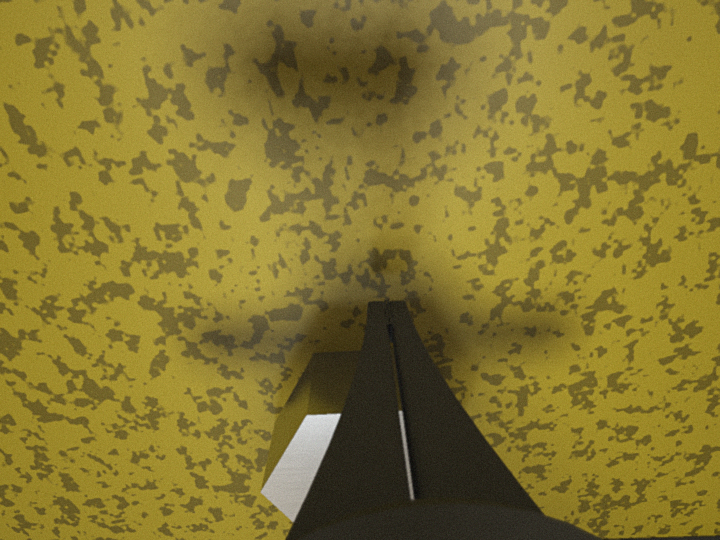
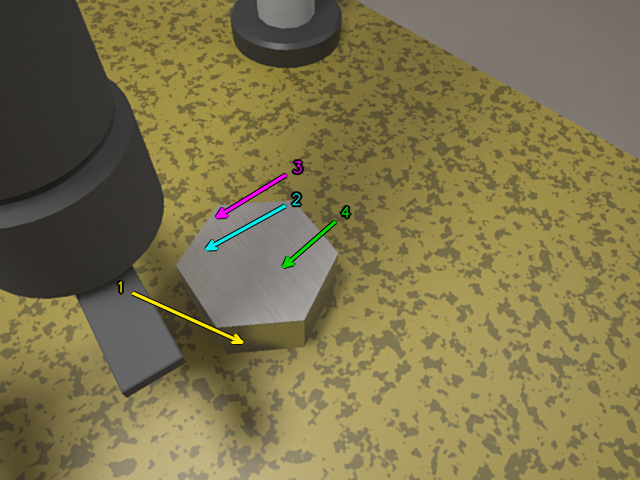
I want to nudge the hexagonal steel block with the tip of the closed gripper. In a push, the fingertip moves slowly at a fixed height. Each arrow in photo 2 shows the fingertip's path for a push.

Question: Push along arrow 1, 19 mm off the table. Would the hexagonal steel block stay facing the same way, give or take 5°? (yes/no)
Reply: no
